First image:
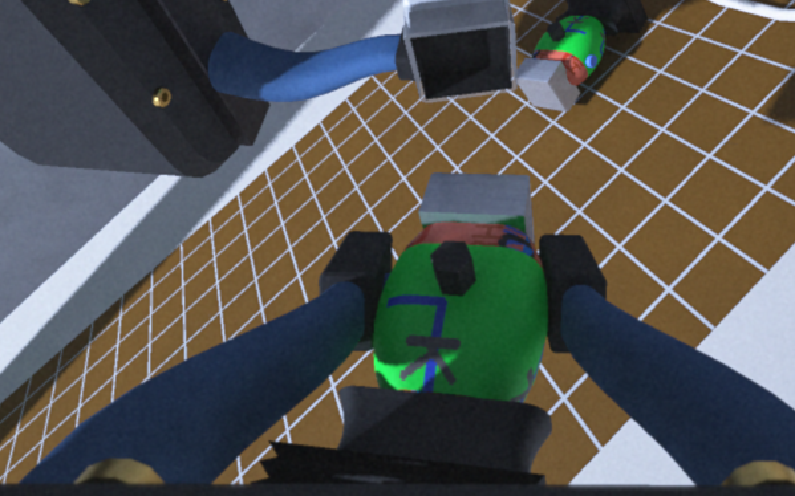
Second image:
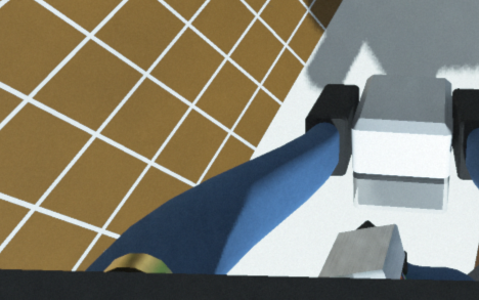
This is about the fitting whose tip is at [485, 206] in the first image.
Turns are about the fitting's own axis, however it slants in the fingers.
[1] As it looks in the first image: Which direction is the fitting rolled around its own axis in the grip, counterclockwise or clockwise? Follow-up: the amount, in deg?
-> Counterclockwise, 7.8 degrees

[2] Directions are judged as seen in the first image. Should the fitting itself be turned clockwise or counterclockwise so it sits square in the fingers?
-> Clockwise

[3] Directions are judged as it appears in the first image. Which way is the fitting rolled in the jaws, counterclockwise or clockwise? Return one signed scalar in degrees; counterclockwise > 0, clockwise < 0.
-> 7.8

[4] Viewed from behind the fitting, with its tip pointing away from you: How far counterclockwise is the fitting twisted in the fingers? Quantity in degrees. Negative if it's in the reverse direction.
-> 7.8
